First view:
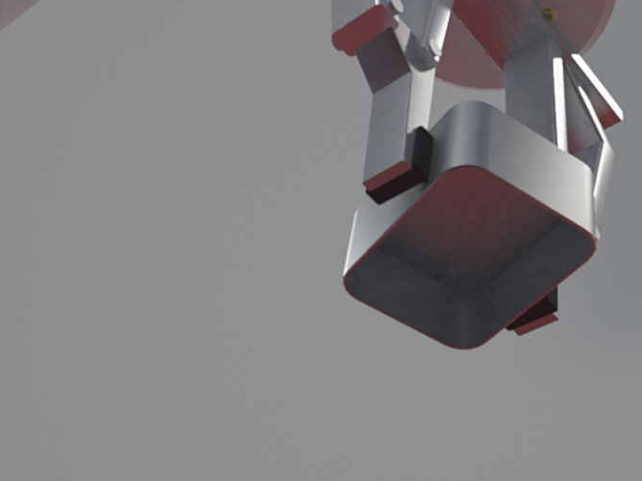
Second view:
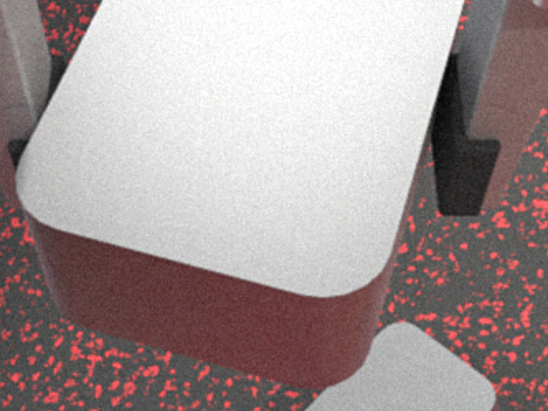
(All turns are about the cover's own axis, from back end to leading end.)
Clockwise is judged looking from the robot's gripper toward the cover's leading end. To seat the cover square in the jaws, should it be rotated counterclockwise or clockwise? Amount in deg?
17° counterclockwise
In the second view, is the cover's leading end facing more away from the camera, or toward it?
Away
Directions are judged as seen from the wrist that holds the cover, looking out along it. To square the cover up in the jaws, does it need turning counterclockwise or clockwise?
Counterclockwise
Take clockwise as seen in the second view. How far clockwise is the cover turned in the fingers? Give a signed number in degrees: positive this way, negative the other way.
17
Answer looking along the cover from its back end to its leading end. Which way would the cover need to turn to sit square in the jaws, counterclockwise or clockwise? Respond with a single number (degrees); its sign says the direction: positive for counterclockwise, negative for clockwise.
17
